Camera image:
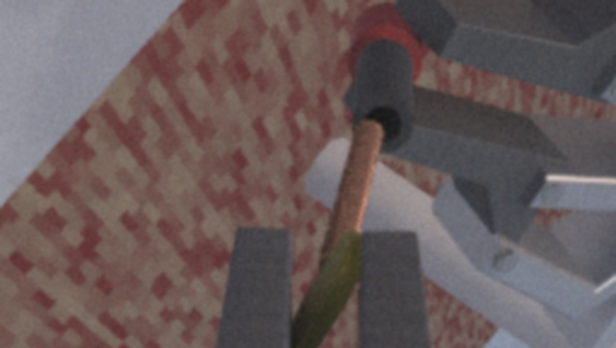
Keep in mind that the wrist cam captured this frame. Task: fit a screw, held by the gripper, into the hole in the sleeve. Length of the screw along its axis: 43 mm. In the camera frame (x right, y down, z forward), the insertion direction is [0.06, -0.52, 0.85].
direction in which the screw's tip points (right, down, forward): [0.16, -0.62, 0.77]
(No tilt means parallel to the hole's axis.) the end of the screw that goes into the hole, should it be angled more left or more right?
left
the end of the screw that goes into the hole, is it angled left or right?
right
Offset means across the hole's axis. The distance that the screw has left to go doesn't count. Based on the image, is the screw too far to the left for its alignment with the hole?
Yes
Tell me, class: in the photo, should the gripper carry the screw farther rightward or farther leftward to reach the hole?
It should carry it farther rightward.
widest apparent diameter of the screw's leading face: 29 px
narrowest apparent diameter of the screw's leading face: 25 px
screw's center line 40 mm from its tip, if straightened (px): (359, 278)
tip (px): (368, 132)
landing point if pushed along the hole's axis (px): (369, 124)
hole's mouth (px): (382, 124)
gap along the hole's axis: 2.8 mm
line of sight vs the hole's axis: 22.4 deg
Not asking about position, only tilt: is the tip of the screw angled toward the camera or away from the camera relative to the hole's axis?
toward
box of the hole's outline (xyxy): [363, 107, 400, 141]
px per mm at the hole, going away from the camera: 6.9
